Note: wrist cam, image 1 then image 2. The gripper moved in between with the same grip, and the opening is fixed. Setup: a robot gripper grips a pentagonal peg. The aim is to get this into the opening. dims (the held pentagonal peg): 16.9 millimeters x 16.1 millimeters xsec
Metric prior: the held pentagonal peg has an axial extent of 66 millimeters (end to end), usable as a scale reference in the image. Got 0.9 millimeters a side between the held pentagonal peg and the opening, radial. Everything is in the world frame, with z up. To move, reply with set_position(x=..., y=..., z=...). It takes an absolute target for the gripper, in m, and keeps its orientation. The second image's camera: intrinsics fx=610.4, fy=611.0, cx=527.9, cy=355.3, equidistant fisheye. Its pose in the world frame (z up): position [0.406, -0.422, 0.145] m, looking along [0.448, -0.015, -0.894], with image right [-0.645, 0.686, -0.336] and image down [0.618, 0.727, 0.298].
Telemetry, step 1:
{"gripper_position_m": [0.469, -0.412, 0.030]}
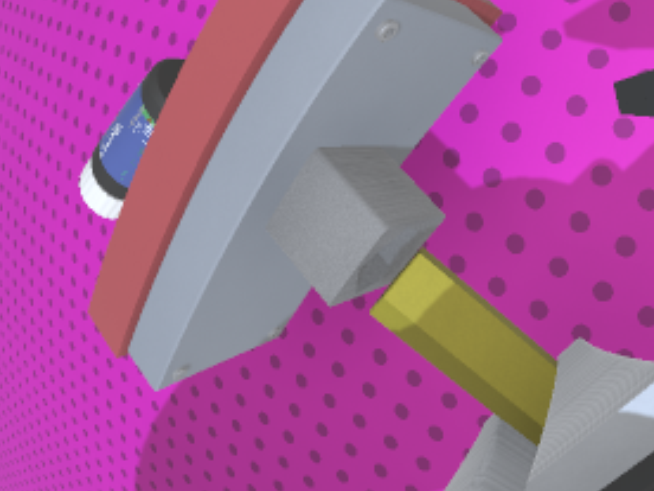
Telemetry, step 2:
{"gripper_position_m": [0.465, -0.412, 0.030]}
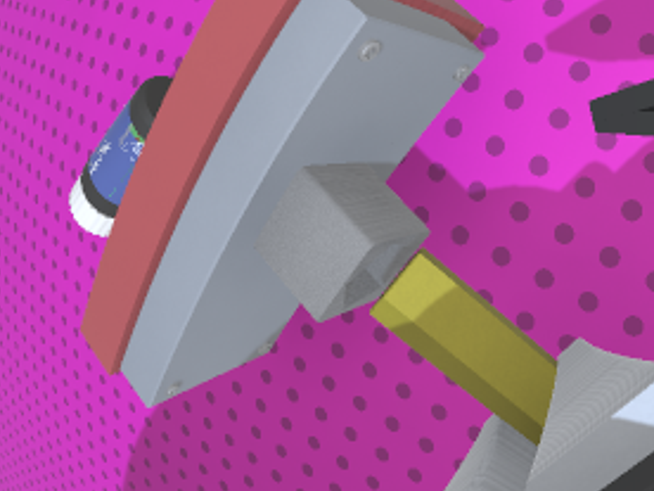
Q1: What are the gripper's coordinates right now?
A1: [0.465, -0.412, 0.030]
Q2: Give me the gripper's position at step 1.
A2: [0.469, -0.412, 0.030]
